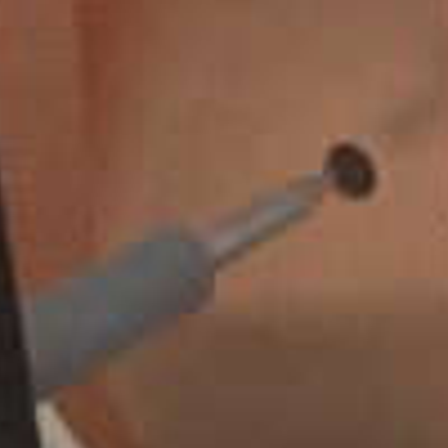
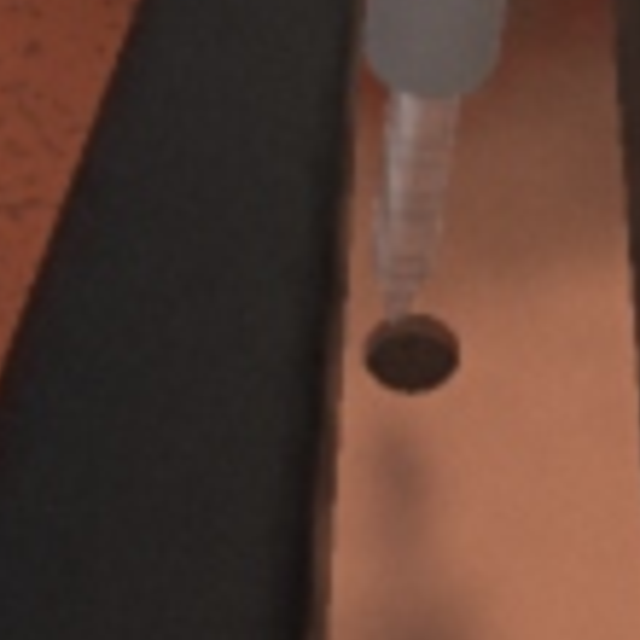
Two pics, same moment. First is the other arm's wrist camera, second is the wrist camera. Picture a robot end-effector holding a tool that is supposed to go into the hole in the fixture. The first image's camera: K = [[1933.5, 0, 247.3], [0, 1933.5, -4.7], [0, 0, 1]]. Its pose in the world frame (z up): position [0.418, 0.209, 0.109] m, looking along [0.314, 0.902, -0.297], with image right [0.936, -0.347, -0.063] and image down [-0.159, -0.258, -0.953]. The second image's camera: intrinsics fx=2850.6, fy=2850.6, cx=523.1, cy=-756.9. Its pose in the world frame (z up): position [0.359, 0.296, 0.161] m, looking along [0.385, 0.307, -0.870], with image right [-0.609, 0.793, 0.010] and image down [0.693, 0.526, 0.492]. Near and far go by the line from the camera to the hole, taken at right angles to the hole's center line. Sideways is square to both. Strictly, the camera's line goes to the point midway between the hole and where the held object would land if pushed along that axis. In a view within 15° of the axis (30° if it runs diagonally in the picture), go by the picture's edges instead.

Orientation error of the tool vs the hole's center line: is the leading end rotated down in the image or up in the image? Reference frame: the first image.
down
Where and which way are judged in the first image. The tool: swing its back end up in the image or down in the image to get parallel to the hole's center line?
down
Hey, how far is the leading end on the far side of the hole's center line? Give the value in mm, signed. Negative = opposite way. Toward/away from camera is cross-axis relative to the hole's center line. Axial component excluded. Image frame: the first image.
-2
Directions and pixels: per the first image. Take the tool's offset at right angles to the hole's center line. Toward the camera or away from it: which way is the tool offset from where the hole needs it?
Toward
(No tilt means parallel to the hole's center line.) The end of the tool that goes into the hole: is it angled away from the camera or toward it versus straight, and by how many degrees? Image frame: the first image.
Toward the camera, 3°
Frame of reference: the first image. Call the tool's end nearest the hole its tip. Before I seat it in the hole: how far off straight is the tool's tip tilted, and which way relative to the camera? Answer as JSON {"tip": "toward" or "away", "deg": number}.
{"tip": "toward", "deg": 3}
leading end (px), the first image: [336, 176]
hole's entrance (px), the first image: [350, 171]
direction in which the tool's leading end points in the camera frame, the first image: [0.62, -0.27, 0.74]
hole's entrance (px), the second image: [411, 353]
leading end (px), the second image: [394, 324]
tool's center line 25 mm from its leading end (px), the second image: [429, 53]
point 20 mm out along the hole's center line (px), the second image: [418, 144]
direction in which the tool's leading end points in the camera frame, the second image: [-0.11, 0.87, 0.49]
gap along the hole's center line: 5 mm
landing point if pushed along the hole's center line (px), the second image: [393, 370]
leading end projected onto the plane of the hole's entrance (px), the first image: [359, 161]
